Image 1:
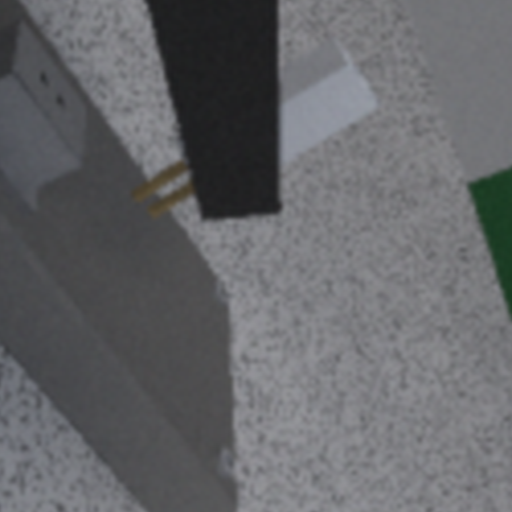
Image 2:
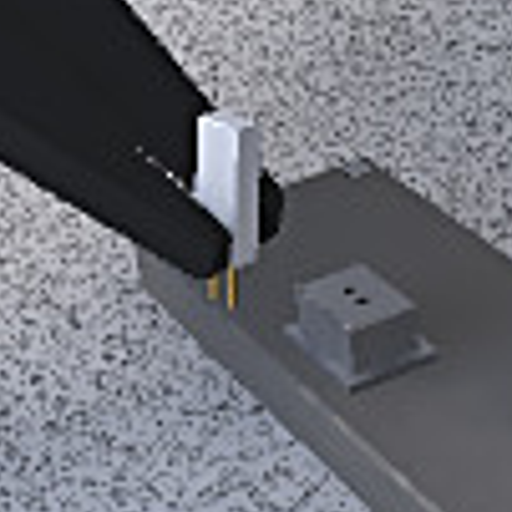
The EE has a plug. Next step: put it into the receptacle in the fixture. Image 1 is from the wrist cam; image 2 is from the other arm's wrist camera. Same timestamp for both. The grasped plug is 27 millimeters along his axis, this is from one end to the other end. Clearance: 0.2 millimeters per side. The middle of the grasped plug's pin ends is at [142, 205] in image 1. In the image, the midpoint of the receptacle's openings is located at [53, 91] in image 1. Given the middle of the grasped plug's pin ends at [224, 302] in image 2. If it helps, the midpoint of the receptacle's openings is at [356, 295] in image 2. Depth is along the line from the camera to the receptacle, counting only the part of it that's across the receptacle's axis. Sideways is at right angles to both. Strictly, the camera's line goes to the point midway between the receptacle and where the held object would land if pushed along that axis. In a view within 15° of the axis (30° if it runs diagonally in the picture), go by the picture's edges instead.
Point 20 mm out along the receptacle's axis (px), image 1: [201, 21]
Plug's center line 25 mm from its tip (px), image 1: [340, 82]
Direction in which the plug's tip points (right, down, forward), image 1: [-0.84, 0.46, 0.29]
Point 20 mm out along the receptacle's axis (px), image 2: [347, 179]
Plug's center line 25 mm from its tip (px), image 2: [229, 135]
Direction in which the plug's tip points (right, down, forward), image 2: [-0.03, 0.95, 0.30]
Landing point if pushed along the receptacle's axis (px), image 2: [230, 362]
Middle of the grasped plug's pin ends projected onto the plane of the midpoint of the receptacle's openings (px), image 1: [61, 241]
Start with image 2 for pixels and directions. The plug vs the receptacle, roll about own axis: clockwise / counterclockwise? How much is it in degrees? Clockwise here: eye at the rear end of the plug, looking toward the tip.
Hard to tell from this view: probably between 17.0° clockwise and 22.0° counterclockwise. I'd look again from closer, or from another side.
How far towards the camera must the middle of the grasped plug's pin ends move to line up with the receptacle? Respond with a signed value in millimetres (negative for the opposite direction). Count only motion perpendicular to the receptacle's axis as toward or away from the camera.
-15.1
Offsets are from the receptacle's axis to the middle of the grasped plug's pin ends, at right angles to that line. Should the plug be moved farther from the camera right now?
Yes
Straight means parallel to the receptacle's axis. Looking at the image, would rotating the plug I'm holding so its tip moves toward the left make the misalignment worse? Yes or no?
Yes
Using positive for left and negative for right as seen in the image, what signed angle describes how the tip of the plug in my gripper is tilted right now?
6.8°
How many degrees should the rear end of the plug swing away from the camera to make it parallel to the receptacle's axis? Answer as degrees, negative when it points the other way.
-8.1
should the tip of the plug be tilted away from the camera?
yes
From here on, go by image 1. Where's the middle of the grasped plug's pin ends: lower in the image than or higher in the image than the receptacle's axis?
Lower
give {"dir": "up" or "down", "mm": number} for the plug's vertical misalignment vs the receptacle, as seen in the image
{"dir": "down", "mm": 16.2}
